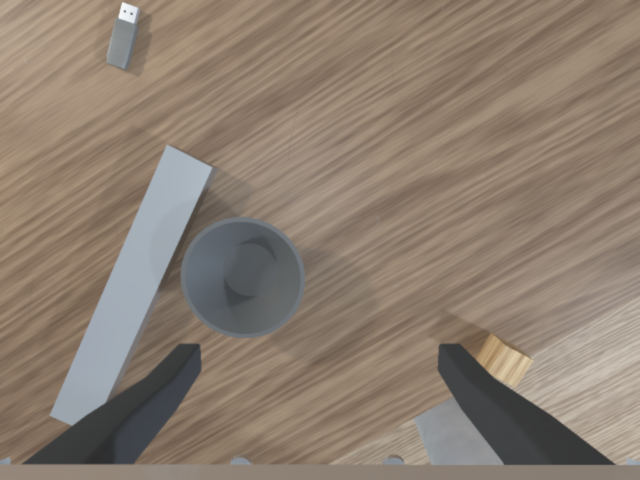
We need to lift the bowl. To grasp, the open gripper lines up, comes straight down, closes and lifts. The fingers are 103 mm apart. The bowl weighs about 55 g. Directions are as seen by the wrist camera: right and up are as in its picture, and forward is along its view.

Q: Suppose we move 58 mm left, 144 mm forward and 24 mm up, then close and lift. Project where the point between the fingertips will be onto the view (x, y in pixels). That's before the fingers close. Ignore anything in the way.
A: (247, 274)

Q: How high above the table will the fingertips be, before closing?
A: 17 mm

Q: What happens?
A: It's held firmly, and lifts cleanly.
